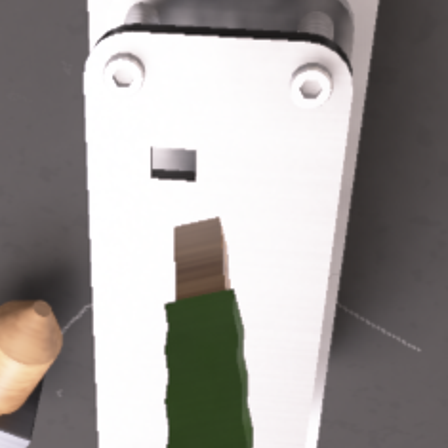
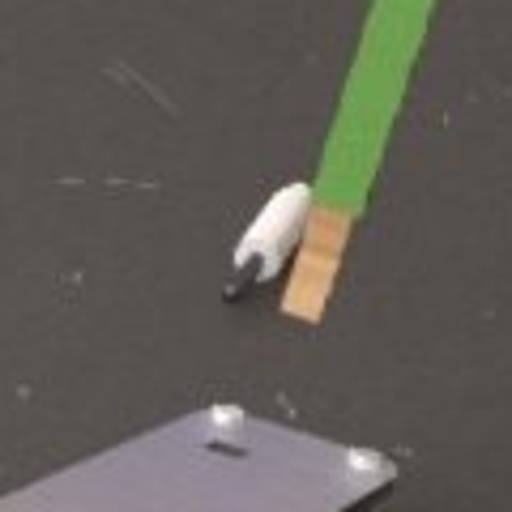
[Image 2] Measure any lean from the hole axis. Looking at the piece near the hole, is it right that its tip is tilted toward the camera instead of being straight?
No
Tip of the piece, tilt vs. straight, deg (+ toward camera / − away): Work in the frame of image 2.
-3°
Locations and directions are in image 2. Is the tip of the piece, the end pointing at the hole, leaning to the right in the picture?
No
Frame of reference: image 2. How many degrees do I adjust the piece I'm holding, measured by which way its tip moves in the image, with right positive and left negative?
7°
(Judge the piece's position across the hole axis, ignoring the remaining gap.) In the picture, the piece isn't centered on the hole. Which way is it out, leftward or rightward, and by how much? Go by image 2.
Rightward, 7 mm
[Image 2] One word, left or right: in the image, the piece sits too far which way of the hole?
right
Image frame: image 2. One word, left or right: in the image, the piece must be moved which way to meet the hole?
left
